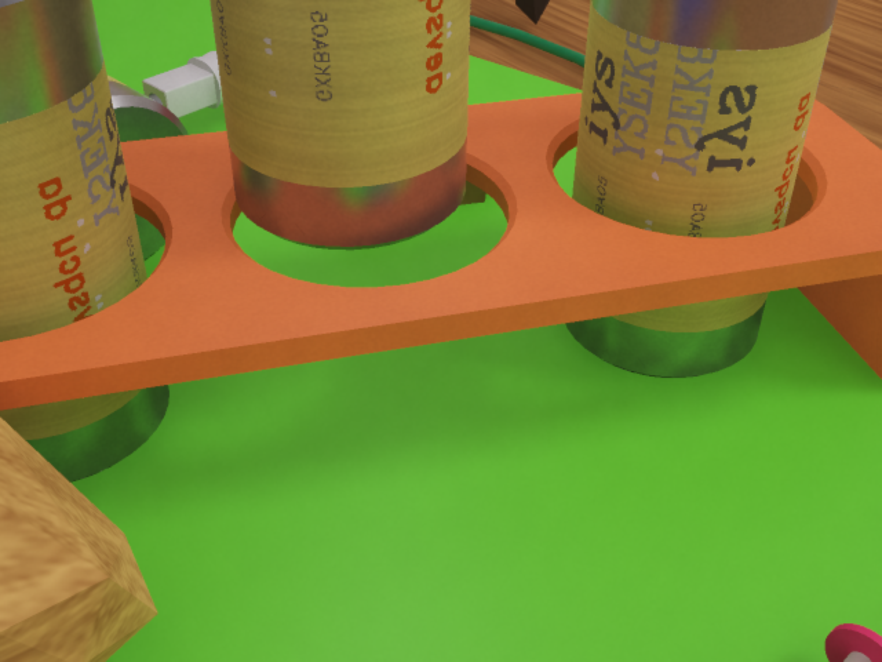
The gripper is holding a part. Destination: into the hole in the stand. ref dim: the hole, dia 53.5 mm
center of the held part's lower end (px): (351, 193)
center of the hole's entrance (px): (370, 203)
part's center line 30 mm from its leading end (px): (344, 43)
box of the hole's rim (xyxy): [229, 139, 508, 282]
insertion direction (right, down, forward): [-0.01, 0.80, 0.61]
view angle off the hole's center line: 60°
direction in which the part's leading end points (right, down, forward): [-0.01, 0.80, 0.61]
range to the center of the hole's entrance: 20.2 cm
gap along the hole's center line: 1.0 mm
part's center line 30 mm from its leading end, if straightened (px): (344, 44)
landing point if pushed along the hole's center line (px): (351, 198)
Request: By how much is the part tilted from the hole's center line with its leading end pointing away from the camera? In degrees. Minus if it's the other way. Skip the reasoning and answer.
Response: 0
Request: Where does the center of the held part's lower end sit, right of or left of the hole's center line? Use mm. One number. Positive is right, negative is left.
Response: -3.5
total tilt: 0°
